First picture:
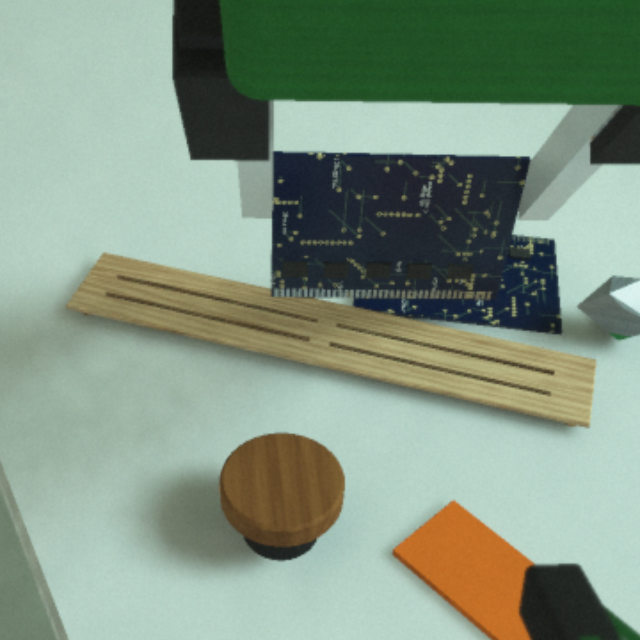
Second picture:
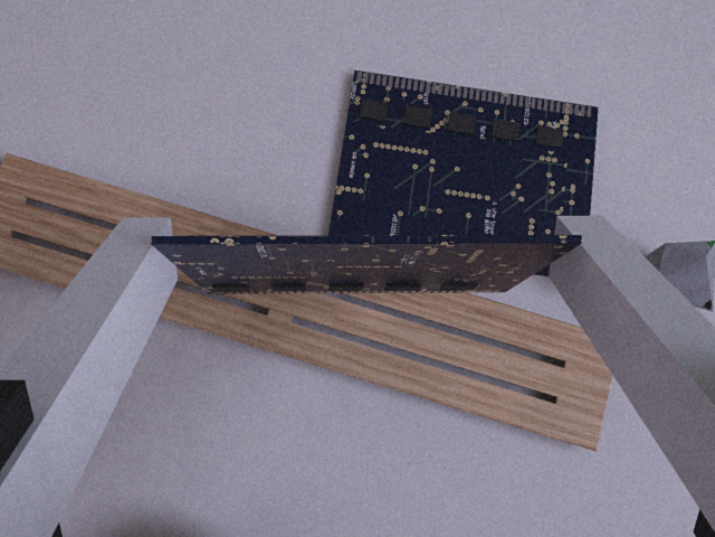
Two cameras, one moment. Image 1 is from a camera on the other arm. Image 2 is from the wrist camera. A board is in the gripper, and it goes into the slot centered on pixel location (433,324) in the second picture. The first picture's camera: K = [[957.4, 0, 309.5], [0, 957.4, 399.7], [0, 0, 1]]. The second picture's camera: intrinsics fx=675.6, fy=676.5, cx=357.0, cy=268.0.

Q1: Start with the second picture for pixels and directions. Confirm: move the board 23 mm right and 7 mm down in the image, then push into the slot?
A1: Not yet. Turn the board 17 degrees clockwise, as seen from its back end. Then make that move, and slide it straight in.
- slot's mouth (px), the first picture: (443, 348)
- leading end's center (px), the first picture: (383, 297)
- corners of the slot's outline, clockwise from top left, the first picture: (340, 323), (550, 370), (550, 374), (338, 327)
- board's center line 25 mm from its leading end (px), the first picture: (391, 240)
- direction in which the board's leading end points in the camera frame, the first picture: [-0.04, 0.68, 0.73]
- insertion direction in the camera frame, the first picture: [-0.04, 0.68, 0.73]
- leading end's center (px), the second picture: (357, 290)
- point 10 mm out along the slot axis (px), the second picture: (438, 320)
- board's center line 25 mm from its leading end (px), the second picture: (361, 272)
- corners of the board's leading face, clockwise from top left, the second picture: (215, 288), (498, 286), (498, 292), (214, 294)
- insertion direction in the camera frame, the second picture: [-0.04, 0.20, 0.98]
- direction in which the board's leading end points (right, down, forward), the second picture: [-0.04, 0.19, 0.98]
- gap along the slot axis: 18 mm
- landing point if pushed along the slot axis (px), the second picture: (355, 300)
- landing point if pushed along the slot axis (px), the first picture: (379, 334)
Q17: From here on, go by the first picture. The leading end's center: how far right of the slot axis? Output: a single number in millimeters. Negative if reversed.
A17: -24
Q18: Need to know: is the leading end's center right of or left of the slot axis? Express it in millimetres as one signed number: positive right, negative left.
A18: -24
